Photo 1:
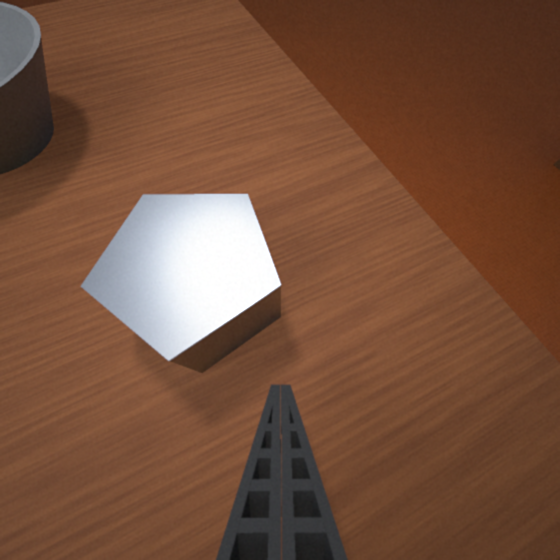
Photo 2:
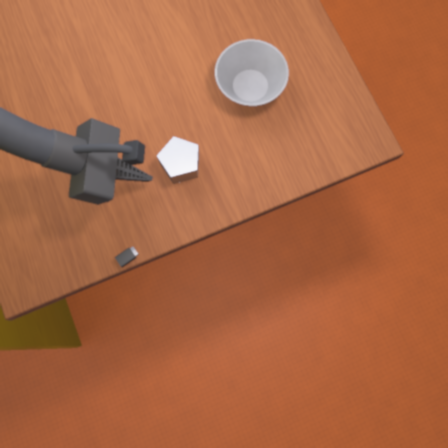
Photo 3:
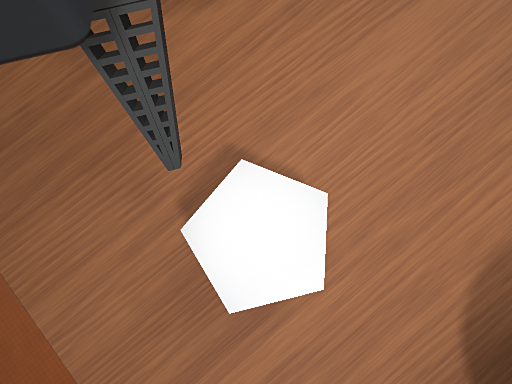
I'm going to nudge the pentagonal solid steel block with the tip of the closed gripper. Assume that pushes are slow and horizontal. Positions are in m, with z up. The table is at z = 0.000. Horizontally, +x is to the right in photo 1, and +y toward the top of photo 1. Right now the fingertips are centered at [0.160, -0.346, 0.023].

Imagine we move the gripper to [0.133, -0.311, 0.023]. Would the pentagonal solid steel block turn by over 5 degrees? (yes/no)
no

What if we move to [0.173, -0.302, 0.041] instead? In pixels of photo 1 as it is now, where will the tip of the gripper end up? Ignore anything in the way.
[311, 283]

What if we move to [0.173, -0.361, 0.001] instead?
[308, 435]
